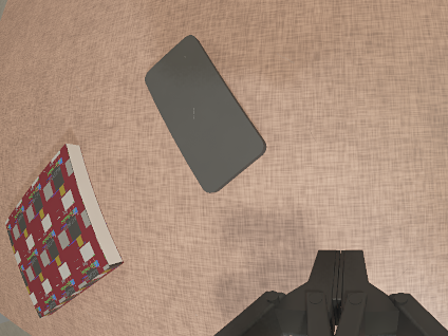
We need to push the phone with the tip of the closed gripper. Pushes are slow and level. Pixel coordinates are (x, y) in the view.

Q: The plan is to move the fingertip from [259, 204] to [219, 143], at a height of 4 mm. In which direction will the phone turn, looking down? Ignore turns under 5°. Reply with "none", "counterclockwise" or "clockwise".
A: none
